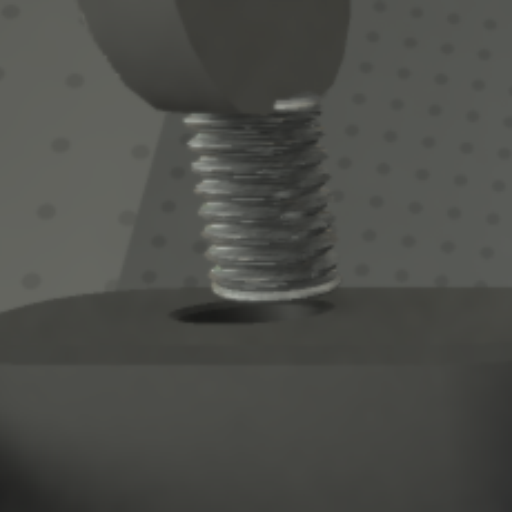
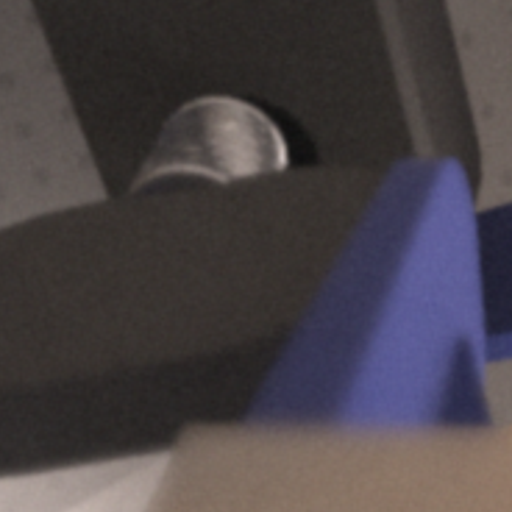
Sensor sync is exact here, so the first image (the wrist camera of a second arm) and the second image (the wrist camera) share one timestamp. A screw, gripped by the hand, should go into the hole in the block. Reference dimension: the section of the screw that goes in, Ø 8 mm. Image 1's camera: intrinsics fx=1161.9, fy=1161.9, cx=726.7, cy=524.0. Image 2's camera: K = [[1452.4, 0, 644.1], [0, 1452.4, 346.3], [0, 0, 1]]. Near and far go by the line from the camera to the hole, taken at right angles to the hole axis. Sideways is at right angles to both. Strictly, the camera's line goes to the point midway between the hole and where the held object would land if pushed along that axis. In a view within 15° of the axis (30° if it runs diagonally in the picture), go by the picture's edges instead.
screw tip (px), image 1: [278, 287]
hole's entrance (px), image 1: [253, 310]
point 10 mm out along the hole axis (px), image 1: [230, 143]
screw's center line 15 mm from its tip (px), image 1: [242, 29]
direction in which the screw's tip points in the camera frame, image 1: [-0.03, 0.90, 0.44]
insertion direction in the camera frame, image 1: [0.00, 0.94, 0.34]
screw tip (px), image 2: [224, 152]
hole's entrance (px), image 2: [247, 163]
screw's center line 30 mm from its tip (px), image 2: [113, 398]
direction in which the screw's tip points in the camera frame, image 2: [-0.08, -0.49, 0.87]
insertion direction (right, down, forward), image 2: [0.02, -0.54, 0.84]
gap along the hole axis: 1.3 mm
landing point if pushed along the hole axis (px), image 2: [229, 144]
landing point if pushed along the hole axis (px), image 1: [281, 308]

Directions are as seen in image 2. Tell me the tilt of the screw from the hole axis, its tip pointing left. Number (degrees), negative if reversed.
3

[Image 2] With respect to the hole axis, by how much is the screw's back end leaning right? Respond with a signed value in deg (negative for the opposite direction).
3

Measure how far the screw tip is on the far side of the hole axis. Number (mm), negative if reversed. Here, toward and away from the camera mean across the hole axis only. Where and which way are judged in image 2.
-0.5

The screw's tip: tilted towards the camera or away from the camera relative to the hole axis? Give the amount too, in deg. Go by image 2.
away, 5°

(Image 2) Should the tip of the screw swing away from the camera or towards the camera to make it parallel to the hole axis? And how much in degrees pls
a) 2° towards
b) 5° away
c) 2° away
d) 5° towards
d

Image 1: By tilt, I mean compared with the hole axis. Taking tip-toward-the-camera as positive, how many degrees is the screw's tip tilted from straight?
-6 degrees

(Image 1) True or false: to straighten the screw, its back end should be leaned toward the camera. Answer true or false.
false
